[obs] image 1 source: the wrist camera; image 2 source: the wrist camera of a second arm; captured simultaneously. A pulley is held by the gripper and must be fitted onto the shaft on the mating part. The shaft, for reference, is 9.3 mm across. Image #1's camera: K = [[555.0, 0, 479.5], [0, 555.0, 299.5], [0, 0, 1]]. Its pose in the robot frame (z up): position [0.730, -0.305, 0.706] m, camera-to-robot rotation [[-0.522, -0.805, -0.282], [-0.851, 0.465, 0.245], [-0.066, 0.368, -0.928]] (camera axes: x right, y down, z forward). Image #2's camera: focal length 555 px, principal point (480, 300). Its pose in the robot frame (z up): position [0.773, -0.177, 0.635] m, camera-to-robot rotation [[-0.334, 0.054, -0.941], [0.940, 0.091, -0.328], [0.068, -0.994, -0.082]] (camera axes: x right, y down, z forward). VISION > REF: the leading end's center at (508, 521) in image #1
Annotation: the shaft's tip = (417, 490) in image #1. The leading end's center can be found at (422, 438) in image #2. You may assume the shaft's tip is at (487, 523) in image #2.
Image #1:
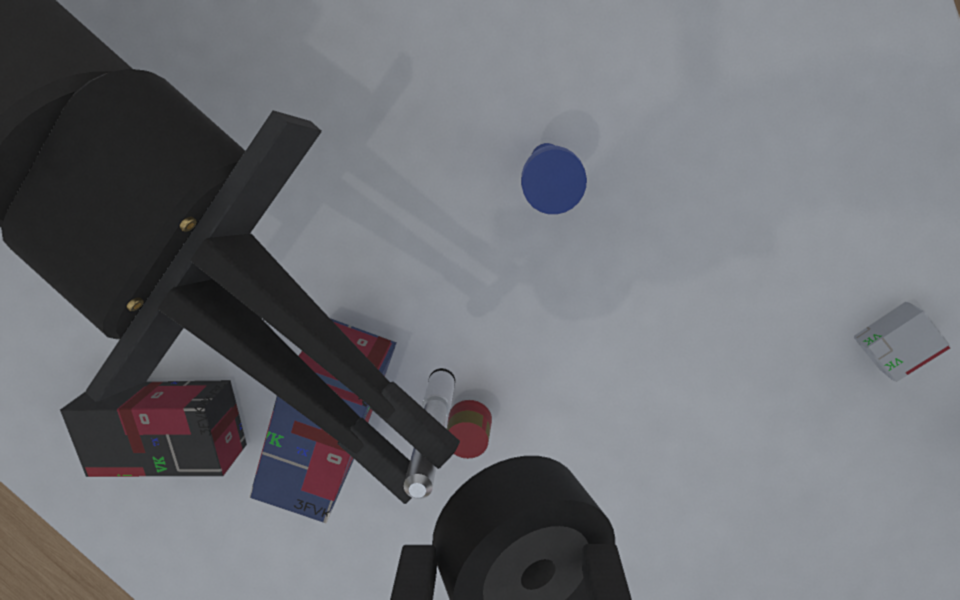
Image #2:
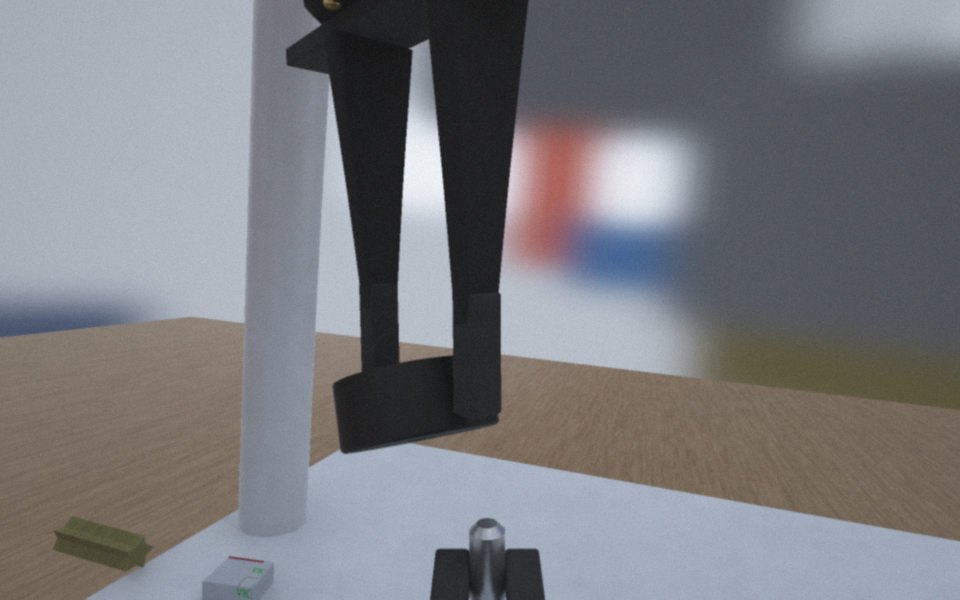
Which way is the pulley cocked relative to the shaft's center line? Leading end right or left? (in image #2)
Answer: right
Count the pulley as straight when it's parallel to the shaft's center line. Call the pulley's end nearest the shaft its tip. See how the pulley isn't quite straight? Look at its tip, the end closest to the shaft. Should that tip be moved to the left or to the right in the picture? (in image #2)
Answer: Left
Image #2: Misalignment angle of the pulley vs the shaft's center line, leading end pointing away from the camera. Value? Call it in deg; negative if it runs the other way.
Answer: -21
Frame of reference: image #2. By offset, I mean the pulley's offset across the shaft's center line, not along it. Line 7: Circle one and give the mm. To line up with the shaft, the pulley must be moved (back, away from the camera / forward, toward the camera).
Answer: Forward, toward the camera, 22.6 mm
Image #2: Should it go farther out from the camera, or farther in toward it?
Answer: Farther in toward the camera, 22.6 mm.
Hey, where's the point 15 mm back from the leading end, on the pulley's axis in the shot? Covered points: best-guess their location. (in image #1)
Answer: (530, 561)
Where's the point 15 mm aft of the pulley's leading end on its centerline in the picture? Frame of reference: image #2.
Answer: (413, 388)
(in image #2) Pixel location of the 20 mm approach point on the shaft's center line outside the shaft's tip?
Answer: (486, 447)
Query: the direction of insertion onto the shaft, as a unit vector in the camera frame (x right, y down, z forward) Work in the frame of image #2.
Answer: [0.01, 0.99, 0.10]
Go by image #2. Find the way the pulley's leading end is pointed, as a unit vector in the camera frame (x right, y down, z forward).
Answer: [0.19, 0.95, -0.25]
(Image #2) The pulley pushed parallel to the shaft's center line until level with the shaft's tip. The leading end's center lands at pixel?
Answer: (422, 486)
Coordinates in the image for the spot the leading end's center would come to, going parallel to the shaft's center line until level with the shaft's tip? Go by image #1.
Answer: (507, 490)
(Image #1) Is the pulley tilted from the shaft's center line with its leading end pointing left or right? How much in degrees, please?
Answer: left, 23°
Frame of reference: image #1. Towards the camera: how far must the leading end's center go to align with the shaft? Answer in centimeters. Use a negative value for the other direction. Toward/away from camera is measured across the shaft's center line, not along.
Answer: -0.35
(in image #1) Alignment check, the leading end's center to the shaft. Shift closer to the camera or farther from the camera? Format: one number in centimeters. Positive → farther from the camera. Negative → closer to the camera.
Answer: 0.35
